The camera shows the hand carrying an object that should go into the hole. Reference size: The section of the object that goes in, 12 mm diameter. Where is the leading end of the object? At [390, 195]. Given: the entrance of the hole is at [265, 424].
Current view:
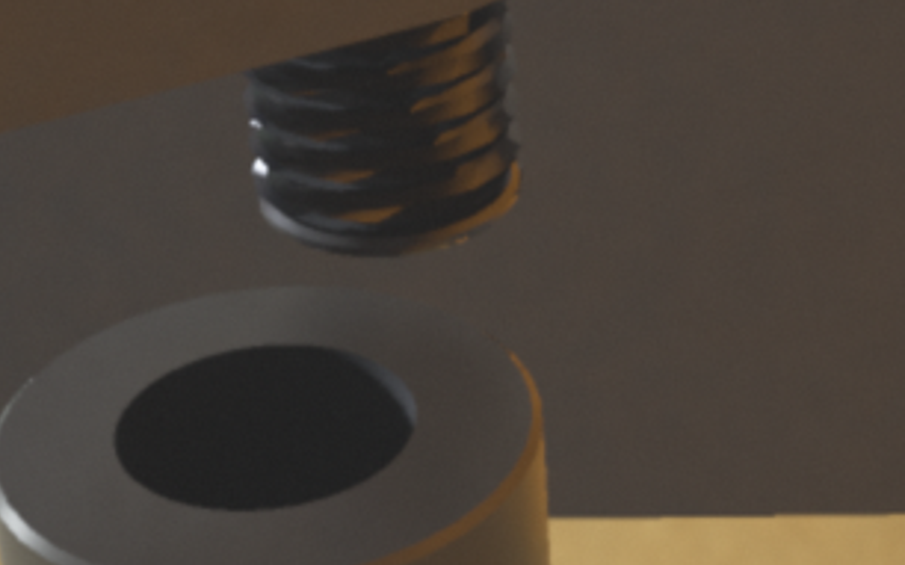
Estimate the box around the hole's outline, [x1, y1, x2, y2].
[113, 344, 415, 510]

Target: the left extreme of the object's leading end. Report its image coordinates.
[260, 207]

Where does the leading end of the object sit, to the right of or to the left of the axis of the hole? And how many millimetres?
right, 6.3 mm

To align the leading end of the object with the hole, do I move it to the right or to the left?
left

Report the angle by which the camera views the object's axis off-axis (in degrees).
61 degrees

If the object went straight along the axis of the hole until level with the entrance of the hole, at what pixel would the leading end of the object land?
[397, 274]

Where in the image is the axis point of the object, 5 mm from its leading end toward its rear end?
[381, 95]

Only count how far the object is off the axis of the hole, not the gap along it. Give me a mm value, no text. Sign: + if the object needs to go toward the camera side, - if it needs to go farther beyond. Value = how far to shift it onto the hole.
11.2

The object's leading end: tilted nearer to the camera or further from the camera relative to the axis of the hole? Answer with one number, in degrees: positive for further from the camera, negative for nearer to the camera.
0

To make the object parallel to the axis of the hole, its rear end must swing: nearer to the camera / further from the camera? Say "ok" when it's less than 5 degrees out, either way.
ok

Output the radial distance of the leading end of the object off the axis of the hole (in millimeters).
12.8 mm
